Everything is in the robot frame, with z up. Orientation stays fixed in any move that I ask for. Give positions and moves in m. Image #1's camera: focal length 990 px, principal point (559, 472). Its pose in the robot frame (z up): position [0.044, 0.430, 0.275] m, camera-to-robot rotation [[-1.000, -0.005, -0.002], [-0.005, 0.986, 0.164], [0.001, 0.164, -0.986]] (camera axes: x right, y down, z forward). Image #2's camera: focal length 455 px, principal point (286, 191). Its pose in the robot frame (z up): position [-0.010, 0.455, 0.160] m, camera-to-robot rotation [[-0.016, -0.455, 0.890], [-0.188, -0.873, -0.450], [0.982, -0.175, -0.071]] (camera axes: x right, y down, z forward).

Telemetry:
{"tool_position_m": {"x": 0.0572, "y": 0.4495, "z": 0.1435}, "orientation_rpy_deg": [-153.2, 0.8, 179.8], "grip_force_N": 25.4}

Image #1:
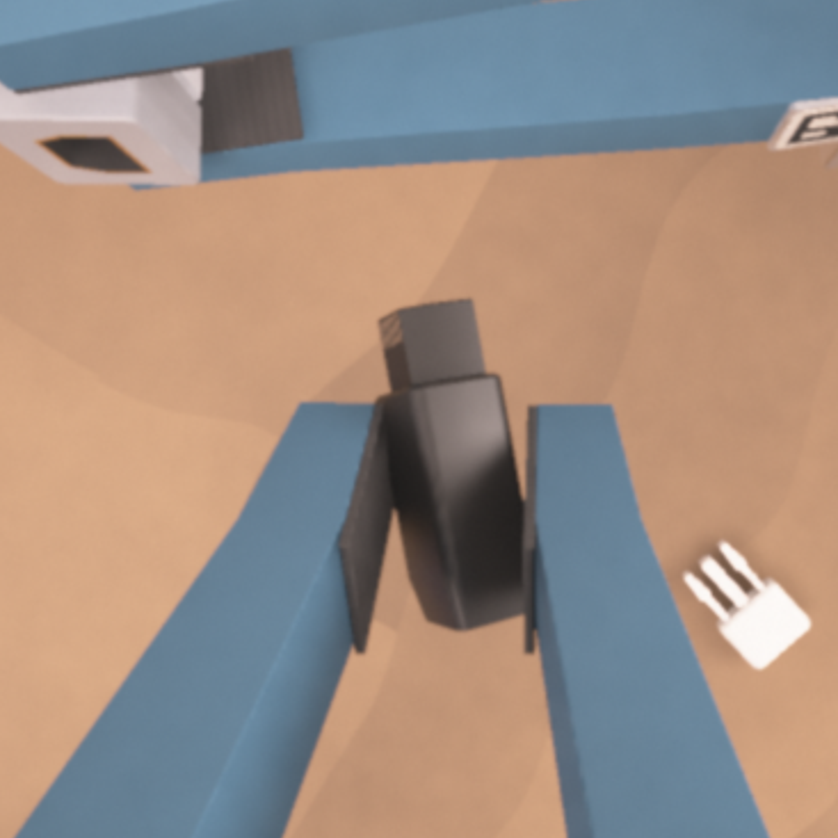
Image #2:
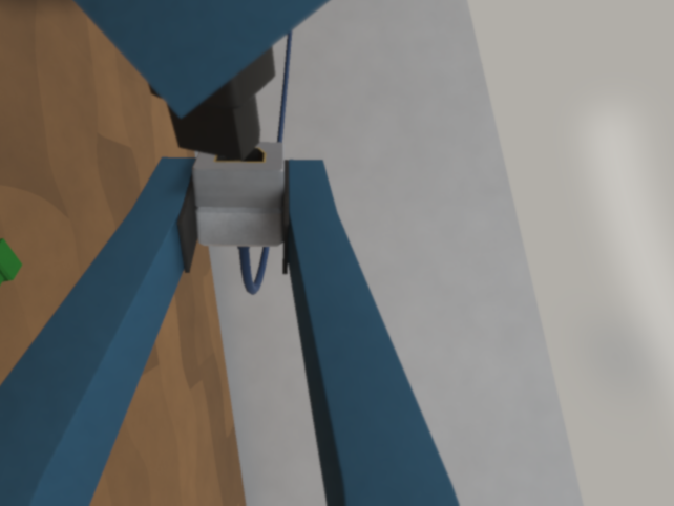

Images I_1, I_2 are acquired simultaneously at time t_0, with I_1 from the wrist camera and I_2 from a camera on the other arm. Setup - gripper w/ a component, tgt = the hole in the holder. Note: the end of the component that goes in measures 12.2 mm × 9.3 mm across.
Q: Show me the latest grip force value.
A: 25.4 N
